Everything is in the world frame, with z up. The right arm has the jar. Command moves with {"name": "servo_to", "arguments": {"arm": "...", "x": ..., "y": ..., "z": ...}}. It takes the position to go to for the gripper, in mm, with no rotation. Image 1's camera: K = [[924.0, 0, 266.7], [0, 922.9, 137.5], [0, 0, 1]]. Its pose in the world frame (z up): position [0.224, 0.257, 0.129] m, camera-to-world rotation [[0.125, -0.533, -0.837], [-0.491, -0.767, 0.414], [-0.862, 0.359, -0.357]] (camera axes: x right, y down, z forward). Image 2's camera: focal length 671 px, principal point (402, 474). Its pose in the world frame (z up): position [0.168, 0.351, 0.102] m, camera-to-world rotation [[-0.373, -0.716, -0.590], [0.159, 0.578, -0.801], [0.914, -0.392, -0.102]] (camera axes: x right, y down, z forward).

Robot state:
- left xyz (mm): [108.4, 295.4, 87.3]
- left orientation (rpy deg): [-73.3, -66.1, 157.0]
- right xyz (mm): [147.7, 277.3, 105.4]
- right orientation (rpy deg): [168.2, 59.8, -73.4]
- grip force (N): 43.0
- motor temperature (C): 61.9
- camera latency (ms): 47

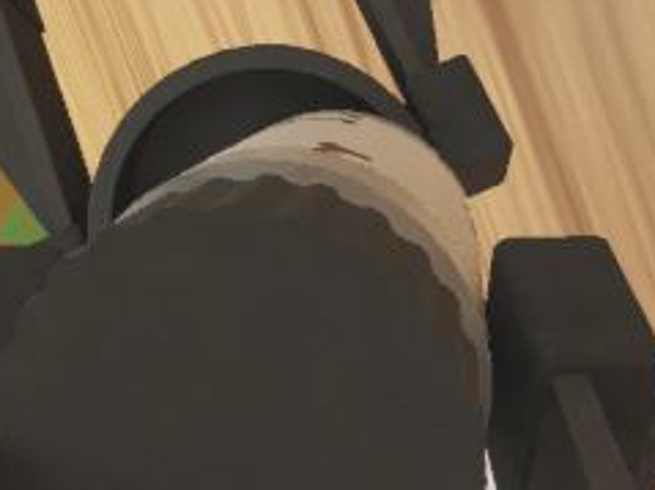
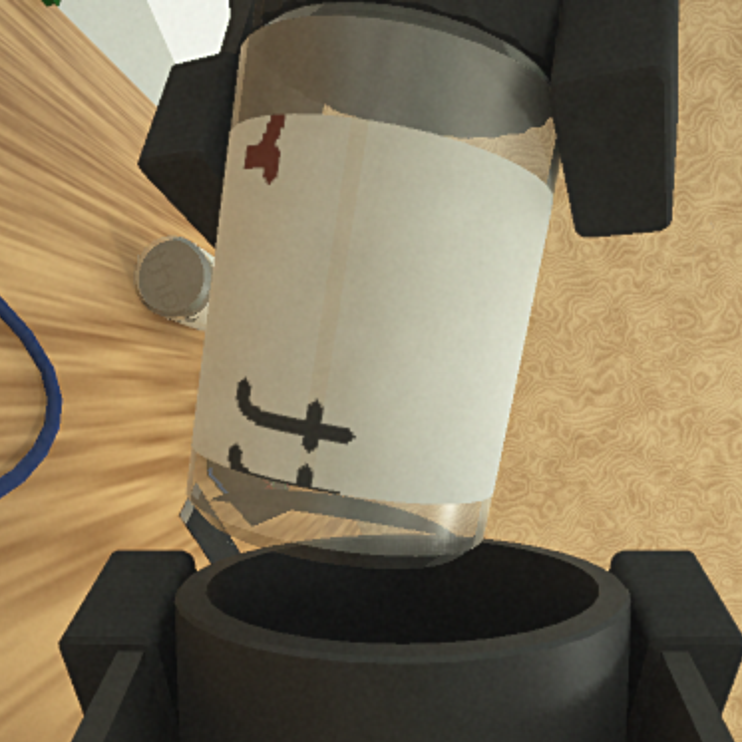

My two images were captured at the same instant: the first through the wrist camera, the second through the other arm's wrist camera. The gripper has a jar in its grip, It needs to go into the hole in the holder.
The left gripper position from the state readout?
[108.4, 295.4, 87.3]
